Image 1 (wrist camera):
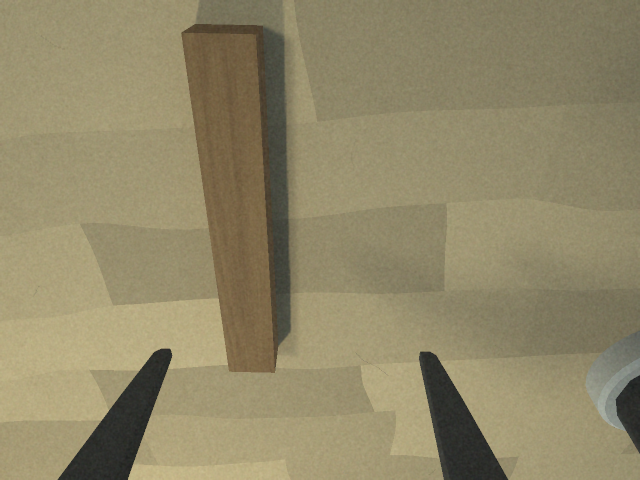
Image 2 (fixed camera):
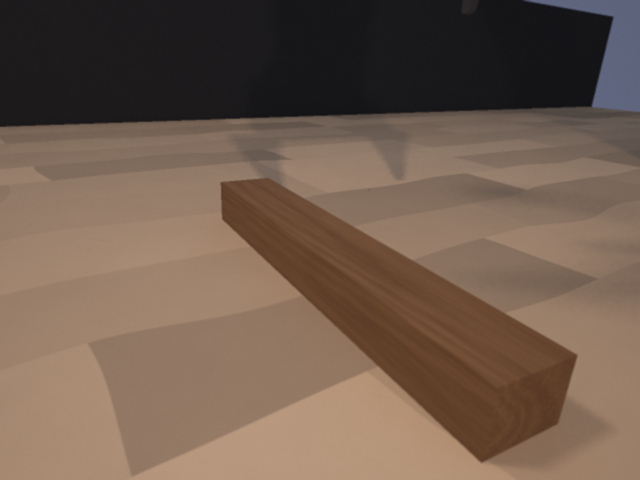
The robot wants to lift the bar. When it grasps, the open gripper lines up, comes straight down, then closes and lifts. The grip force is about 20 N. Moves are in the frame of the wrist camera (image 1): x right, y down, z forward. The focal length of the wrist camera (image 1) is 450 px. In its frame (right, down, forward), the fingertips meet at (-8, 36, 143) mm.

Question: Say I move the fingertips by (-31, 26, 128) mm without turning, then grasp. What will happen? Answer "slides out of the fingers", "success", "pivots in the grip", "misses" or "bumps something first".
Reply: success

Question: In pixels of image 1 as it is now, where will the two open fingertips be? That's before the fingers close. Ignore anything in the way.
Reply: (190, 342) and (320, 343)

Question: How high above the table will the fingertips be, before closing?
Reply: 17 mm

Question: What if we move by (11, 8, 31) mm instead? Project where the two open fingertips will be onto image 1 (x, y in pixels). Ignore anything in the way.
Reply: (225, 353) and (429, 355)

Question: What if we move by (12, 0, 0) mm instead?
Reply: (209, 352) and (457, 355)
